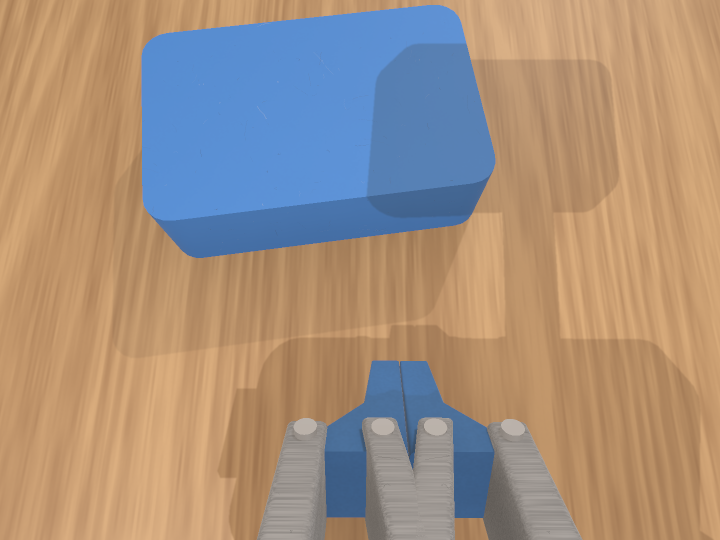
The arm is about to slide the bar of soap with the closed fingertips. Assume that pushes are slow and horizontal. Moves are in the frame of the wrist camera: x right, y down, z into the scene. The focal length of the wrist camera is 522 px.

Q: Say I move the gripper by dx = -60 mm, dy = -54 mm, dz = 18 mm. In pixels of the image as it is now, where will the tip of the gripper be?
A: [181, 185]

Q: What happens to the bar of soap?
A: It slides, and turns clockwise by about 20° (seen from above).

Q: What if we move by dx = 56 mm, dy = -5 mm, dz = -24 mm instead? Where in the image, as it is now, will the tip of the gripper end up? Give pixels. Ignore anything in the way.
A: [681, 396]

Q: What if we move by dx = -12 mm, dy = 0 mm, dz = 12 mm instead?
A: [350, 381]
